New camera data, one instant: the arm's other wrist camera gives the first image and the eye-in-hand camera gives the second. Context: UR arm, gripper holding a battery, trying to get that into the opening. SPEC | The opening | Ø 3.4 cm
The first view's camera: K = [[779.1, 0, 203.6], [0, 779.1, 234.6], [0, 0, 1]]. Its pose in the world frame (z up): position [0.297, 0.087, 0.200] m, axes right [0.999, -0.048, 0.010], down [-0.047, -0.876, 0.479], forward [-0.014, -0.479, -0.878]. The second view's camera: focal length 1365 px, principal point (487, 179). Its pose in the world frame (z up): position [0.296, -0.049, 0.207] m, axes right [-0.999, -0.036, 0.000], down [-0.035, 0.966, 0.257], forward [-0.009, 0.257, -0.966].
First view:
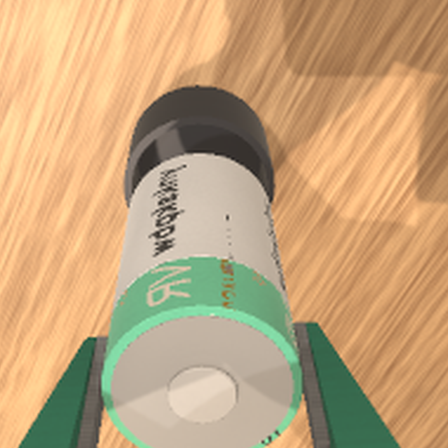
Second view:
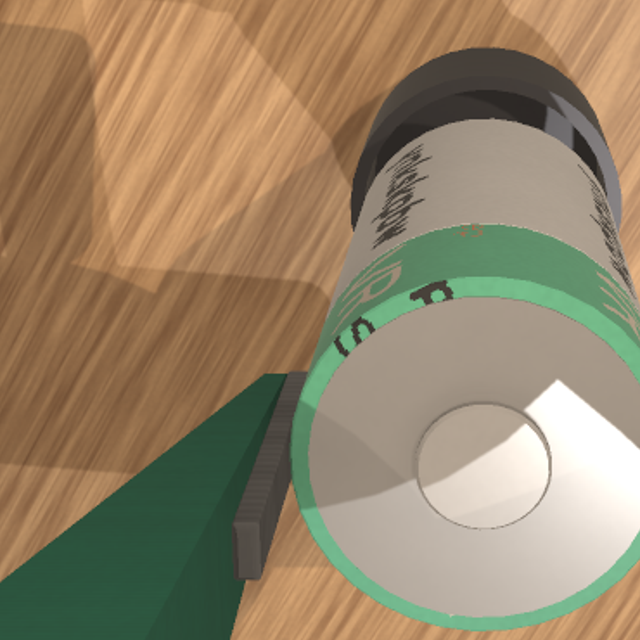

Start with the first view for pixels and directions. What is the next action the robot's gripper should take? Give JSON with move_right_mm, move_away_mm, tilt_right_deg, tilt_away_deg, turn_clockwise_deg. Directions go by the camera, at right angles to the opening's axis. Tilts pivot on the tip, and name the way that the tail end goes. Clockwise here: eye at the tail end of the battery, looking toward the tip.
{"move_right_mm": 0.0, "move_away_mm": -0.1, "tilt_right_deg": 0, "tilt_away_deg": 0, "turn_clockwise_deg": 0}
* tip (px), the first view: (199, 218)
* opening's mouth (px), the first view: (199, 188)
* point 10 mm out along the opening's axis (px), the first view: (199, 206)
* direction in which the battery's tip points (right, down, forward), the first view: [-0.01, -0.48, 0.88]
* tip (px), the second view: (486, 244)
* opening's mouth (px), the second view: (486, 209)
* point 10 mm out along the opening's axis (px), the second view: (486, 230)
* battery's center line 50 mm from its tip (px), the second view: (484, 408)
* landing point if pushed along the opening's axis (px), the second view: (486, 208)
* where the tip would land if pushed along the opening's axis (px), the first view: (199, 188)
